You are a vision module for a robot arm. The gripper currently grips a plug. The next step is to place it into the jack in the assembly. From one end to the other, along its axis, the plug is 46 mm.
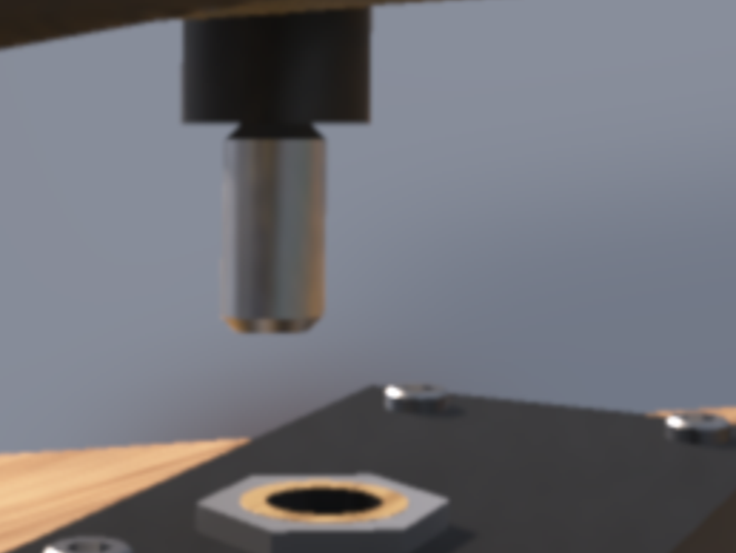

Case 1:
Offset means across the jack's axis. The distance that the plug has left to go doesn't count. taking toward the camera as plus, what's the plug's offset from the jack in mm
-1.3 mm
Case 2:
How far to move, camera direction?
1.3 mm toward the camera.
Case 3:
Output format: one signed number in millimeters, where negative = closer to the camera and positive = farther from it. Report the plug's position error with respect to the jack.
1.3
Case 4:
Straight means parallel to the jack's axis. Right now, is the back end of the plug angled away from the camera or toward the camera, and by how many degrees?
Away from the camera, 5 degrees
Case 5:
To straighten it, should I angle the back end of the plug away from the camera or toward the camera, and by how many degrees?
Toward the camera, 5 degrees
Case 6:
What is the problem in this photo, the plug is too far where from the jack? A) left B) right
A
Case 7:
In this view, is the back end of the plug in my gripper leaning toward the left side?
Yes
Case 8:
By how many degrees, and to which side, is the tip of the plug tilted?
2° to the right
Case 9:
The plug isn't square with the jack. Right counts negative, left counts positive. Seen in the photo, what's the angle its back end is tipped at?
2°
